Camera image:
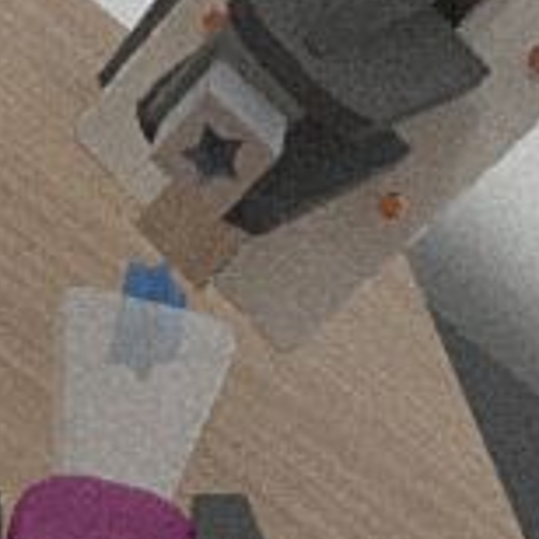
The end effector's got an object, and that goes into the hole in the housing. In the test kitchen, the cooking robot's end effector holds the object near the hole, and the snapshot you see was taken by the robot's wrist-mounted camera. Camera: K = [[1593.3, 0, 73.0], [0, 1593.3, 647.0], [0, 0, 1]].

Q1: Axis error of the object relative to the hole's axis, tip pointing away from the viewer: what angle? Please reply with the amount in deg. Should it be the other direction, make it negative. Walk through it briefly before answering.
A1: If it were straight, the object would be seen about 24° from end-on
It's seen about 25° from end-on
Its tail end leans 25 - 24 = 1° away from the viewer, so its tip points toward the viewer
Final answer: -1

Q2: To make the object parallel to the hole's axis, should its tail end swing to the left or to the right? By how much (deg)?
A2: Left, 3°

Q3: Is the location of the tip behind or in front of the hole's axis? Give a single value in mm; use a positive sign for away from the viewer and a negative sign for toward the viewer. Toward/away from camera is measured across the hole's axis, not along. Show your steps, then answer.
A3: Tip at [153, 282], hole at [213, 157]
Gap along the axis ≈ 27.3 mm
Pushed straight in, it lands at [184, 186]
Its miss has a component of 37.1 px away from the viewer
Scale that way ≈ 8.81 px/mm
Offset = 37.1 / 8.81 = 4.2 mm
Final answer: +4.2

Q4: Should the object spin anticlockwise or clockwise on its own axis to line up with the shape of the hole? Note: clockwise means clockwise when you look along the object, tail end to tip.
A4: Clockwise
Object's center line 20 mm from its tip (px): [134, 379]
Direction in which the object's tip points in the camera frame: [0.13, -0.61, 0.78]
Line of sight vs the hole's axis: 19°
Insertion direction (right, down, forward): [0.17, -0.58, 0.80]
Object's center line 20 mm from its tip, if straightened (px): [125, 371]
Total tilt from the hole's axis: 3°
